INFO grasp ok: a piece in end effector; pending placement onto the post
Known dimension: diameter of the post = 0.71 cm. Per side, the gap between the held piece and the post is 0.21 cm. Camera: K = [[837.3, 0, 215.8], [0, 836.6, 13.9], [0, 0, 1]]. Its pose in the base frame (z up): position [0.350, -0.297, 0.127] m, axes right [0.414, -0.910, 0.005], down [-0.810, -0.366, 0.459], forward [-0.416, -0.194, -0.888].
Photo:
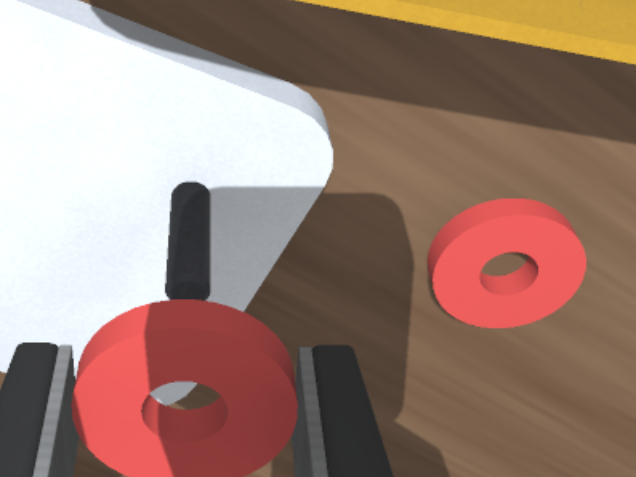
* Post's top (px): (187, 294)
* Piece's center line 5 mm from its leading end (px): (184, 411)
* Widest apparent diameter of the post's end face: 35 px
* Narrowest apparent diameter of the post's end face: 26 px
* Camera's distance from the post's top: 13.6 cm
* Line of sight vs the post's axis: 46 deg
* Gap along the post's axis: 16.3 mm
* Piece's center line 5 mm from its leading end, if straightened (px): (184, 412)
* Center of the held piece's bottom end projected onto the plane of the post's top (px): (188, 290)
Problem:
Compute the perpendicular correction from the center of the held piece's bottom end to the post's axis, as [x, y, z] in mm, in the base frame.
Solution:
[-0.8, -0.2, 0.0]
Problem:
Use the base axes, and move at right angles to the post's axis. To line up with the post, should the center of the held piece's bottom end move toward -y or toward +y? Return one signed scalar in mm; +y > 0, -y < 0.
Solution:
-0.2
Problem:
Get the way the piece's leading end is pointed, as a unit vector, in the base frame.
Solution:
[-0.04, -0.02, -1.00]
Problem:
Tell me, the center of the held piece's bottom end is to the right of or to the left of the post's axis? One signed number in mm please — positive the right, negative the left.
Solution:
0.1
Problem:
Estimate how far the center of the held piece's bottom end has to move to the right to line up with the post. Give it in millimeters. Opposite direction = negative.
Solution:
-0.1
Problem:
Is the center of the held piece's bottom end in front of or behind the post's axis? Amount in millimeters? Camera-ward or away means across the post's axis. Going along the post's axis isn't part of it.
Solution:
0.8 mm in front
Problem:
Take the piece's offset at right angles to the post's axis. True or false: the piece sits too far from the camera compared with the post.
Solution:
False
